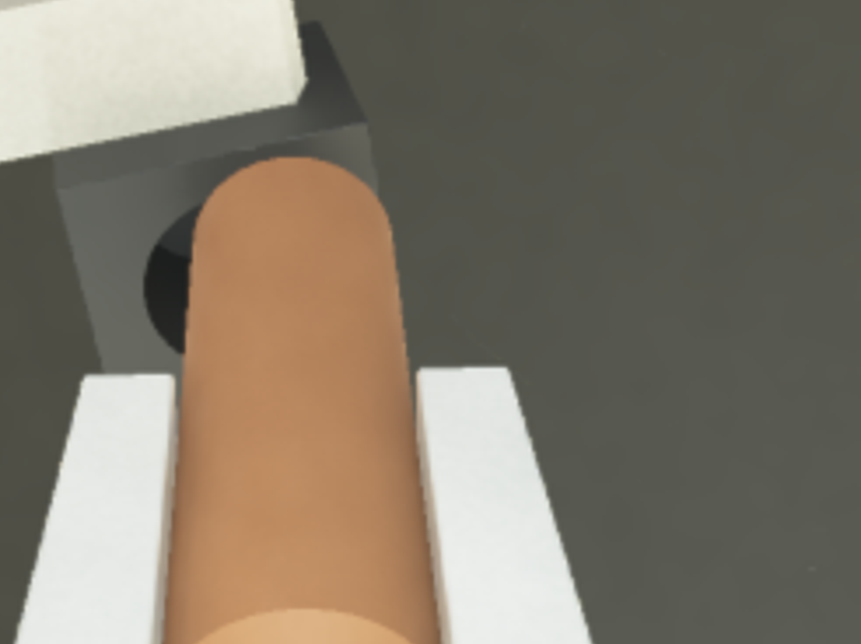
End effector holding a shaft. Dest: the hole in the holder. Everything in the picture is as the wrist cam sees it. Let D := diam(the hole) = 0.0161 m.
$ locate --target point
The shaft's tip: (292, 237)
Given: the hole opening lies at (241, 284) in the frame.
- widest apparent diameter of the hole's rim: 197 px
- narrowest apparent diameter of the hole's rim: 174 px
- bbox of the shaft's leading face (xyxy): [217, 169, 367, 302]
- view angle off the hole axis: 27°
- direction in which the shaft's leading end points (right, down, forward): [0.00, -0.52, 0.85]
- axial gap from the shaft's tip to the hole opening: 3 mm
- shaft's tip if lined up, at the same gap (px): (245, 298)
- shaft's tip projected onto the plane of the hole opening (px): (288, 223)

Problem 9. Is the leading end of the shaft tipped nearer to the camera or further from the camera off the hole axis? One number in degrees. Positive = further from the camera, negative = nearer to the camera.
0

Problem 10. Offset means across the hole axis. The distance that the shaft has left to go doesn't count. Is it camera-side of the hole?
Yes.

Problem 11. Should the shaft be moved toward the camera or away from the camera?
away from the camera

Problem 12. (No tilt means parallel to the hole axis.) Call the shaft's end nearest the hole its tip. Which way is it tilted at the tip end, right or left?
right

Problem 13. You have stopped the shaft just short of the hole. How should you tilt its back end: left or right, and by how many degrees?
Right, 8°
